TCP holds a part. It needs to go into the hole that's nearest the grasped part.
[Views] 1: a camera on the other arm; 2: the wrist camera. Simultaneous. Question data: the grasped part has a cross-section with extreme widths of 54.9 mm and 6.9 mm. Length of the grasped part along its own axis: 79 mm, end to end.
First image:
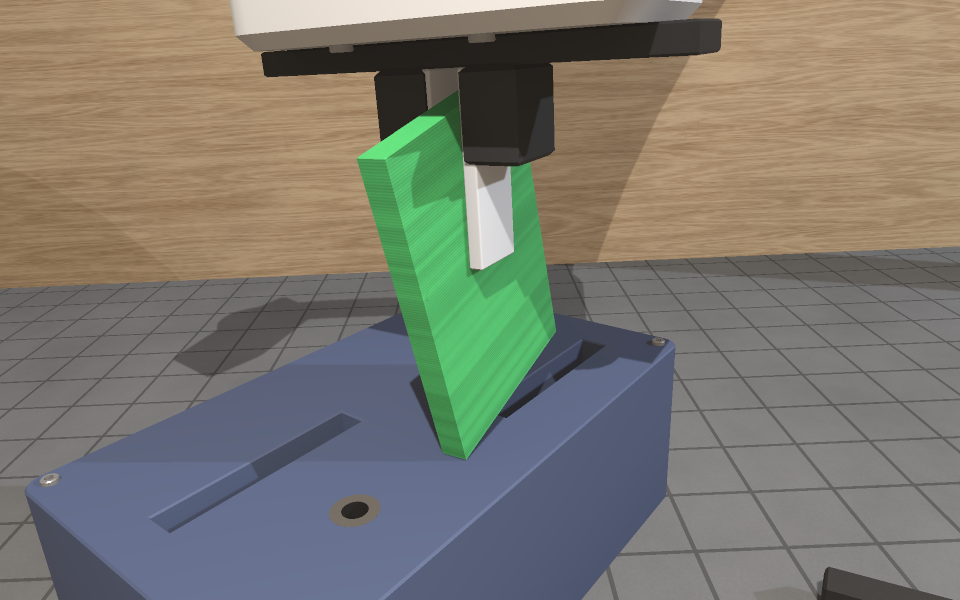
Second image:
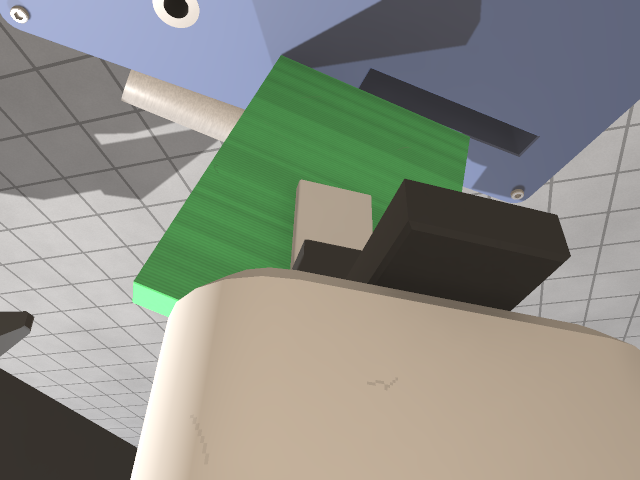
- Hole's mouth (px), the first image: (548, 374)
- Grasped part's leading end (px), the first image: (504, 387)
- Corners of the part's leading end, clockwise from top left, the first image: (535, 328), (556, 331), (466, 460), (443, 453)
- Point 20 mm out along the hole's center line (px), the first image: (548, 313)
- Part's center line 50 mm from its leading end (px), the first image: (470, 226)
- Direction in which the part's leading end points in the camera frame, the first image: [0.19, 0.83, 0.52]
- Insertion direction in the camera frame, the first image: [0.04, 0.94, 0.34]
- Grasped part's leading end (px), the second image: (371, 105)
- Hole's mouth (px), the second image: (450, 115)
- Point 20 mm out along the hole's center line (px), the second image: (458, 164)
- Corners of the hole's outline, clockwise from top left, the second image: (370, 68), (538, 136), (519, 155), (356, 92)
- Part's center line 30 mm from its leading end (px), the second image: (345, 175)
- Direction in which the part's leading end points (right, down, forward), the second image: [0.27, -0.71, 0.65]
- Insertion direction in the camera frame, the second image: [0.04, -0.79, 0.61]
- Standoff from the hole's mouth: 7.0 mm
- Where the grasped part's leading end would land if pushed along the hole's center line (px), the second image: (371, 89)
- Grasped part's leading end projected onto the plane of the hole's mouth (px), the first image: (505, 409)
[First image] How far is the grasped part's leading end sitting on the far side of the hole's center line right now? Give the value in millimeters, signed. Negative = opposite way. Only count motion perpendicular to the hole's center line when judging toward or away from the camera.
-21.6
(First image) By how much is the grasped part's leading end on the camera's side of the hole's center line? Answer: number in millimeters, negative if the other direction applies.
21.6
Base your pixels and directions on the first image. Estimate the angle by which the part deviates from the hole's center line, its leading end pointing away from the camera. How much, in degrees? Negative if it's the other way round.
12
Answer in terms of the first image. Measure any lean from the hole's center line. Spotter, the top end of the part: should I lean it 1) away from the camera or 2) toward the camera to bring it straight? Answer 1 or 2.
1
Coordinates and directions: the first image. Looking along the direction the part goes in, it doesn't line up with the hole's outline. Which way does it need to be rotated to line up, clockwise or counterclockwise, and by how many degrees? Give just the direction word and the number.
clockwise 7
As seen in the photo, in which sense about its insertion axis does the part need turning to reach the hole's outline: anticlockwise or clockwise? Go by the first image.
clockwise
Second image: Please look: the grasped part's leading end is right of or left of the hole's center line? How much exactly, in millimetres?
Left, 21.2 mm
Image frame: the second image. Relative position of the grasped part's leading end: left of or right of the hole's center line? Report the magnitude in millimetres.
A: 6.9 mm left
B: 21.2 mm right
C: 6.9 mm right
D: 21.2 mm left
D
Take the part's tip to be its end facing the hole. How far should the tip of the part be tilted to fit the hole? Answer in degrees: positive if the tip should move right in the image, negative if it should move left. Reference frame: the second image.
-12°
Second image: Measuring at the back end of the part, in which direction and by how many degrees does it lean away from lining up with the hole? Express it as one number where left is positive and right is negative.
+12°
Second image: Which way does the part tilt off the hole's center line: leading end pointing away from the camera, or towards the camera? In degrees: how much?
Away, 8°
